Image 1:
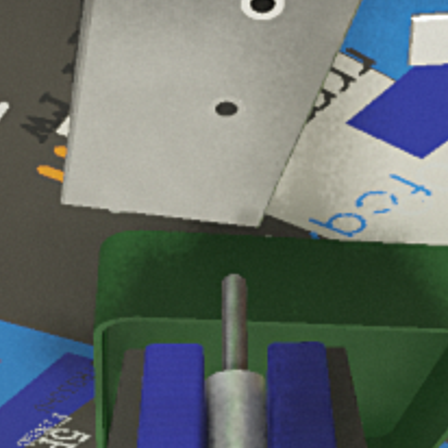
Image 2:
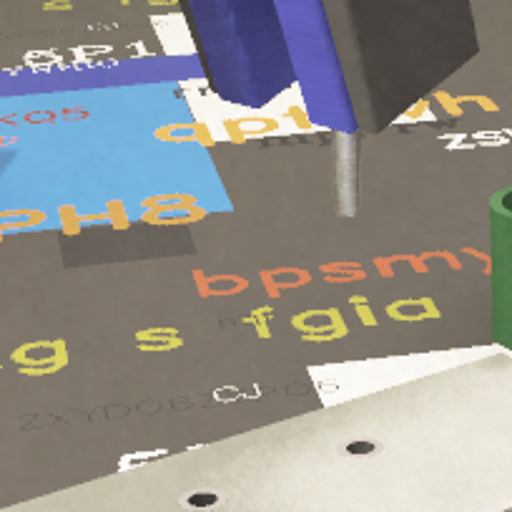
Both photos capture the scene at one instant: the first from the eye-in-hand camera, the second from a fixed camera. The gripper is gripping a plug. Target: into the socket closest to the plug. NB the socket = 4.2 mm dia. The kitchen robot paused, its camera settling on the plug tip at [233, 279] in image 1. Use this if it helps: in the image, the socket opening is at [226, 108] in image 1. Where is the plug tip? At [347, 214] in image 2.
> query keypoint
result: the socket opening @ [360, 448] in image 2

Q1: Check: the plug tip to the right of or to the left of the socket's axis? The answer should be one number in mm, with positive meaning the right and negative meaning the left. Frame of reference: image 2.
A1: -0.4
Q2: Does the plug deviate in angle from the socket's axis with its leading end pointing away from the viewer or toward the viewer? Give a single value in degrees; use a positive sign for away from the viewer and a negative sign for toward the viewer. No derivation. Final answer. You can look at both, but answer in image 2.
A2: -1
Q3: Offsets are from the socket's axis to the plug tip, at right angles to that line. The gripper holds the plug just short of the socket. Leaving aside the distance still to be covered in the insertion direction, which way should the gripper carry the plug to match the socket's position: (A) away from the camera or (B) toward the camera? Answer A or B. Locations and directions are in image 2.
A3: B
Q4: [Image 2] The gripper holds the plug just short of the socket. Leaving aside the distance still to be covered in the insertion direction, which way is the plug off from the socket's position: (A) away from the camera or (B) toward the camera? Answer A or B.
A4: A
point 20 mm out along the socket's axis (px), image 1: [227, 198]
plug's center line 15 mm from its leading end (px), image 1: [235, 364]
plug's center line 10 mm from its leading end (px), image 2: [346, 145]
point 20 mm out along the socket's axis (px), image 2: [355, 320]
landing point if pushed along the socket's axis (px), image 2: [357, 445]
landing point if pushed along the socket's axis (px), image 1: [231, 110]
